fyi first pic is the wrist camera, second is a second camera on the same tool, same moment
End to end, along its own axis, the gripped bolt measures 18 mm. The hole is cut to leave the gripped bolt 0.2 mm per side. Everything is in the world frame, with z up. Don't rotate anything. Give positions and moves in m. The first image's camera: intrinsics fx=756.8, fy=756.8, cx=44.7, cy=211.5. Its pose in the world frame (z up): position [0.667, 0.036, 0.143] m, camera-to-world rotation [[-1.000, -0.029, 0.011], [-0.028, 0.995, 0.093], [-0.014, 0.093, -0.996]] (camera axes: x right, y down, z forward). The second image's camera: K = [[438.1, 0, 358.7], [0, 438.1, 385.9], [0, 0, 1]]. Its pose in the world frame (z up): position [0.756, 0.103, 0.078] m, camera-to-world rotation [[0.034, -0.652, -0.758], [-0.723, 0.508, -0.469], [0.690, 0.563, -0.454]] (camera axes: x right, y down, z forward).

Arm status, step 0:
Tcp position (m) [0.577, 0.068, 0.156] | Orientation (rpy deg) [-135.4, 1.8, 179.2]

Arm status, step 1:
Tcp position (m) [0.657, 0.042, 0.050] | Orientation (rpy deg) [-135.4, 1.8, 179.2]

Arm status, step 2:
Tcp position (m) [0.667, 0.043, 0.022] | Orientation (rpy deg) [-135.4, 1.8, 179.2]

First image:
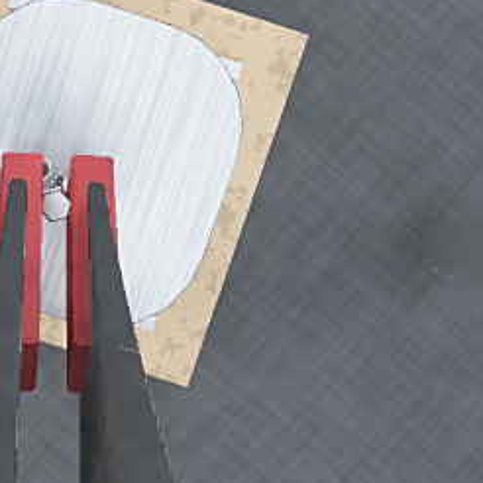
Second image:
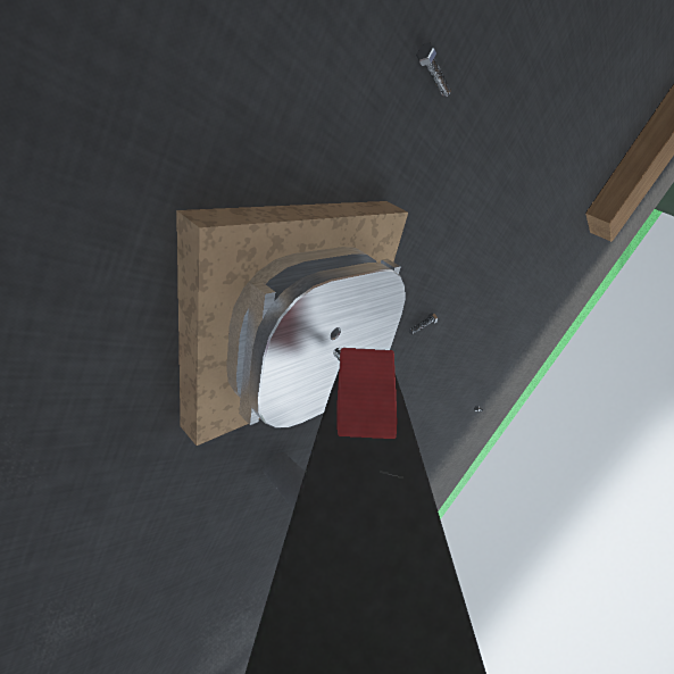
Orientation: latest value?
[-135.4, 1.8, 179.2]
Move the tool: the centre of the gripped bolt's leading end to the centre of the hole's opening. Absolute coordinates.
[0.671, 0.041, 0.019]
